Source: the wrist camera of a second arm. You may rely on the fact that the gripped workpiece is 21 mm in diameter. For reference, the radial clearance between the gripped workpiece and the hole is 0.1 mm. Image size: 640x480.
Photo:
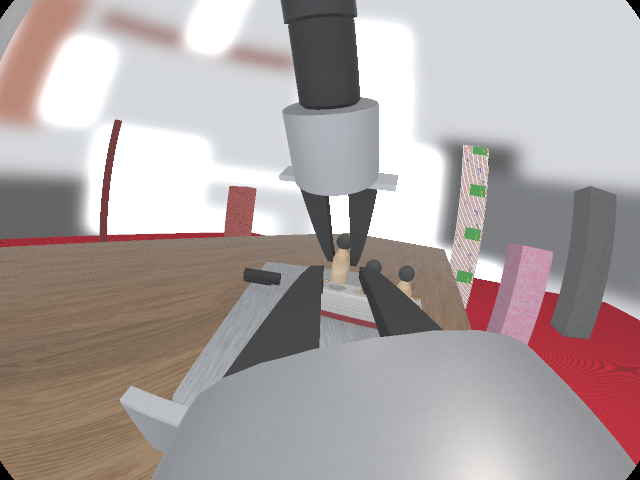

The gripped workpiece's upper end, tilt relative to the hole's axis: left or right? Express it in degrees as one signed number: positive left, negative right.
0
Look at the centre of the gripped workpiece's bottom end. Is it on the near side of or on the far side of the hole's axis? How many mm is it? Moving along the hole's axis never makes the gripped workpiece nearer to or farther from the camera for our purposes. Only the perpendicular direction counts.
Can't tell exactly from this view: somewhere between 13 mm to the near side and 4 mm to the far side. A closer look or another angle would help.
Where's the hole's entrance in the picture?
[337, 287]
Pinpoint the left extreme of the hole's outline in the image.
[328, 285]
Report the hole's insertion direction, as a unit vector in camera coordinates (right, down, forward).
[-0.13, 0.98, 0.11]
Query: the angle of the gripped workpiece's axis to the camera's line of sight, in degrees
74
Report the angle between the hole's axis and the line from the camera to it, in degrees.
73
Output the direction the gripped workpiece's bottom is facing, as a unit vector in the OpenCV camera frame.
[-0.13, 0.98, 0.11]
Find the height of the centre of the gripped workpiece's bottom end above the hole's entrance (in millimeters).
7
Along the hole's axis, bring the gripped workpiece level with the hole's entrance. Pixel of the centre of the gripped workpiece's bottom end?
[337, 287]
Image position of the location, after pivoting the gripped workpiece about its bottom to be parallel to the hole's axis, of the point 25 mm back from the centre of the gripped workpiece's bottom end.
[341, 261]
